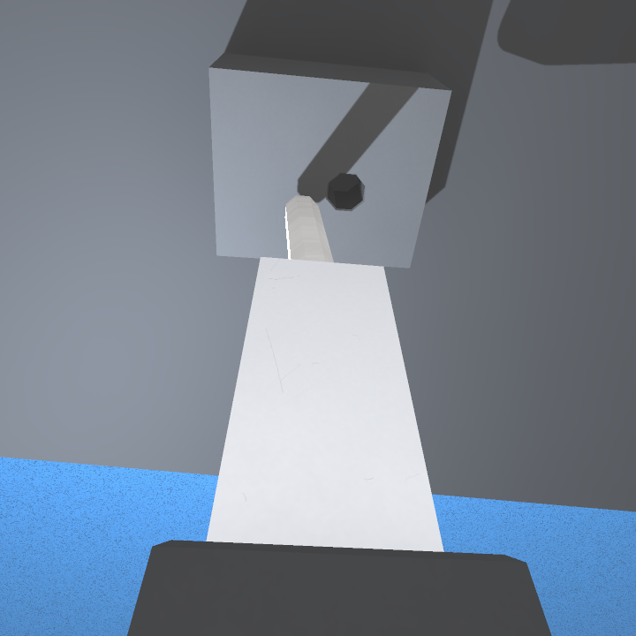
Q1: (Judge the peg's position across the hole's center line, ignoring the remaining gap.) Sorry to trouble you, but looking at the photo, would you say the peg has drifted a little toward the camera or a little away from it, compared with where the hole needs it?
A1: away
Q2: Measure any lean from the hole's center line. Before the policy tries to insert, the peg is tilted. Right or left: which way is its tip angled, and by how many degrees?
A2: Left, 4 degrees
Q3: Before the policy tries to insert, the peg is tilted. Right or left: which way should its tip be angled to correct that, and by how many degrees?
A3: Right, 4 degrees
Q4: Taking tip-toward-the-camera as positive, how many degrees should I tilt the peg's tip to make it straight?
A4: 3 degrees
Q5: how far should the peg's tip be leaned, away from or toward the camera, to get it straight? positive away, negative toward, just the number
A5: -3°
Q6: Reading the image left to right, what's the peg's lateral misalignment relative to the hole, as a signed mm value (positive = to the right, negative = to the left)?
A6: -14 mm
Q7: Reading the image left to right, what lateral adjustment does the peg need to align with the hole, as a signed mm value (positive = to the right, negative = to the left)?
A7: +14 mm
